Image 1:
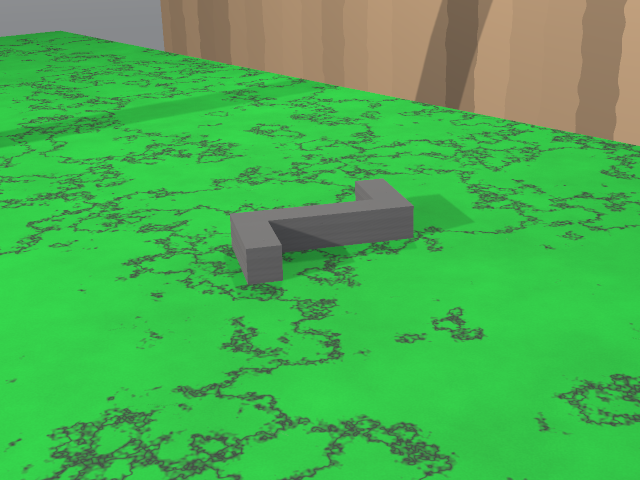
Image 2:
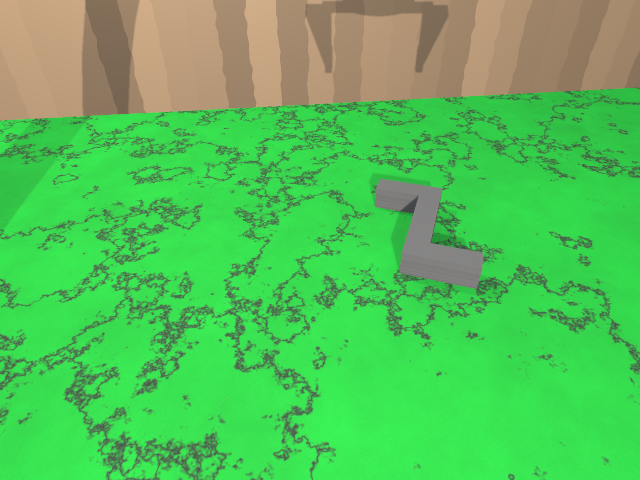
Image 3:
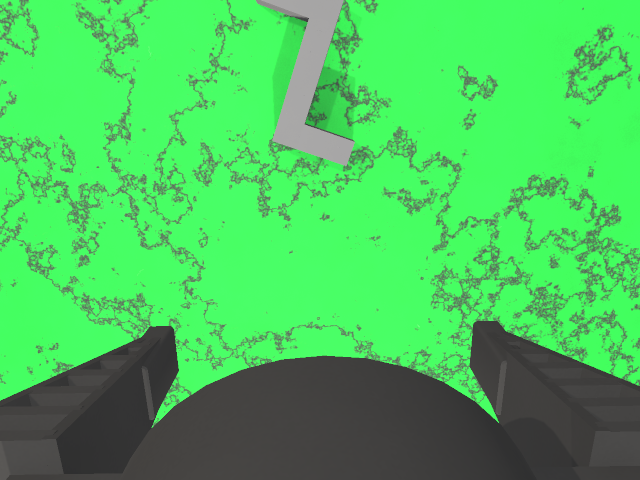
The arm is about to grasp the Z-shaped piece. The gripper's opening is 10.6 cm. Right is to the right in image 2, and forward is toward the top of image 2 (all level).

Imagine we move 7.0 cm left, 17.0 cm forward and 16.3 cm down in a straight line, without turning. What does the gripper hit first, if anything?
Nothing
